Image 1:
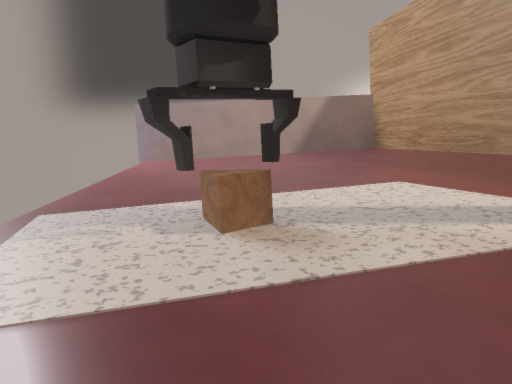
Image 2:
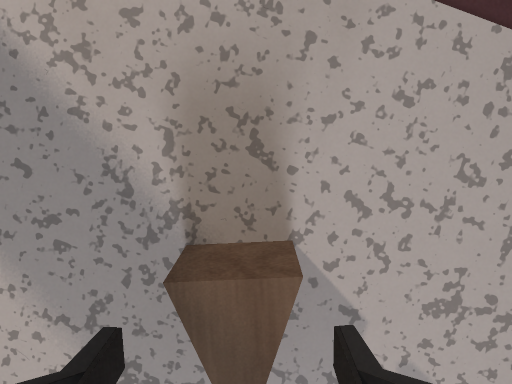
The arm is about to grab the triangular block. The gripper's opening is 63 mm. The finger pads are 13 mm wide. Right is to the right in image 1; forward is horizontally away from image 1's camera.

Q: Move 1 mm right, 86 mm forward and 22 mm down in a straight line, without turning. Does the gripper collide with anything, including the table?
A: Yes
